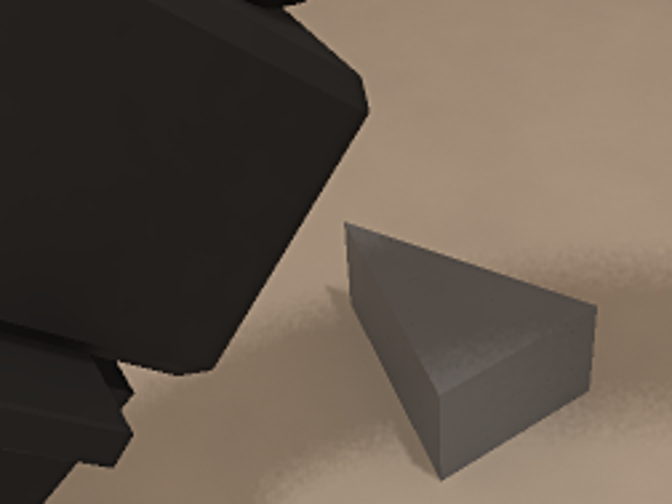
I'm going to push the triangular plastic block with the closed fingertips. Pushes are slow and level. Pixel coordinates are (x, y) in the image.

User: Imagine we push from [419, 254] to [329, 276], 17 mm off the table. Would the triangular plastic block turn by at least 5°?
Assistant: Yes
